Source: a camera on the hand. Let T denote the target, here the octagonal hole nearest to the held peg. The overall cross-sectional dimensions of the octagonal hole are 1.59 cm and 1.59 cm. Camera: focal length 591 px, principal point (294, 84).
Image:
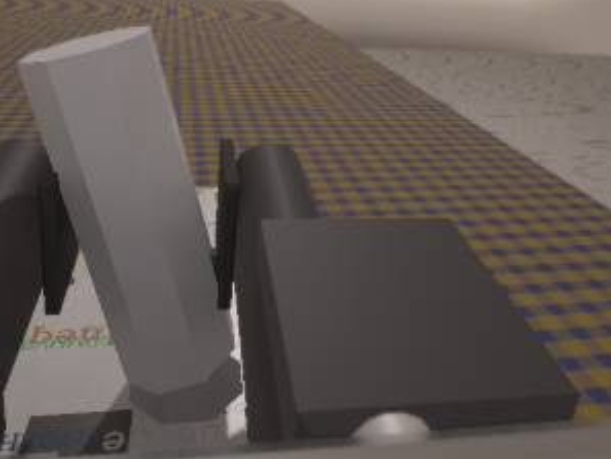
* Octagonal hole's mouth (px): (187, 379)
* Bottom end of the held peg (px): (182, 349)
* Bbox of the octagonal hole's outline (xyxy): [129, 343, 242, 424]
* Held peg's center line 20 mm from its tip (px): (144, 227)
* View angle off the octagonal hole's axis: 50 degrees
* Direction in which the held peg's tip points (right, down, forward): [0.21, 0.94, 0.26]
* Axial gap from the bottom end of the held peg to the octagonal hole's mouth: 4.9 mm
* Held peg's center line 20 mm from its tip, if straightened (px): (184, 222)
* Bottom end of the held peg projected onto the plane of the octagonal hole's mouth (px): (181, 378)
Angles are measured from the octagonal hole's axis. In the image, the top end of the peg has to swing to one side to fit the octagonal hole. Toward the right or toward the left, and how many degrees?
Toward the right, 16°
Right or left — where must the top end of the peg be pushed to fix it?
It must be pushed to the right.
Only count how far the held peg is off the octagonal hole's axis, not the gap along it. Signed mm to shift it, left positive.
-0.8 mm
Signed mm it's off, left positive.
0.8 mm
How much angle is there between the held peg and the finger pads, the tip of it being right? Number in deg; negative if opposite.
16
